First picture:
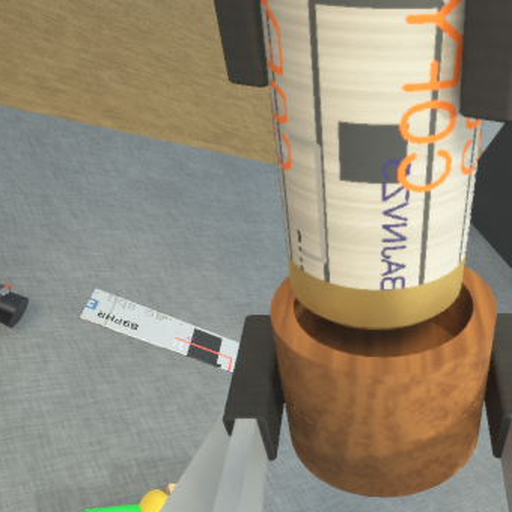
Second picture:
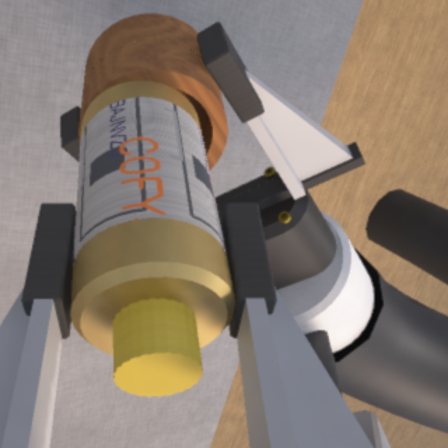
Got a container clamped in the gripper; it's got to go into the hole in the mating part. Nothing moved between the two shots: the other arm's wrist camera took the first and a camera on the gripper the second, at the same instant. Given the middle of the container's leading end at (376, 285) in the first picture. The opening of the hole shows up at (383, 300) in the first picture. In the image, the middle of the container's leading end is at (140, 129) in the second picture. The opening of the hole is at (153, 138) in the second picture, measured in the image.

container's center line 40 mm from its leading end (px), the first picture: (378, 70)
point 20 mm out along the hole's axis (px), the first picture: (382, 205)
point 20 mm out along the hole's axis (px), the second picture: (156, 182)
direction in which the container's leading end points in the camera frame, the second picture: [-0.07, -0.74, 0.67]
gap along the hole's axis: 0.6 mm
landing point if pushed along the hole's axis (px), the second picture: (140, 128)
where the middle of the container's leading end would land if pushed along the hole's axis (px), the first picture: (376, 287)

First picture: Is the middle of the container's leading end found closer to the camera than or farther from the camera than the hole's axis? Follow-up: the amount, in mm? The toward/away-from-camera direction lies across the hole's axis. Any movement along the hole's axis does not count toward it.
farther, 5.0 mm

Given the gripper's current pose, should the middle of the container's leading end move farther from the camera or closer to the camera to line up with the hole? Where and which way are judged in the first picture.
closer

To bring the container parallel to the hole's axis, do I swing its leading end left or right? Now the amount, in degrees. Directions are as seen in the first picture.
right, 1°

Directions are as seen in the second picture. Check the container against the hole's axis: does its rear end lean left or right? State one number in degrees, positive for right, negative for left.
+2

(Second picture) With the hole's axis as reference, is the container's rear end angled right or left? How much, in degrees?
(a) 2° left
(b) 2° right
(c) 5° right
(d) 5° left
b
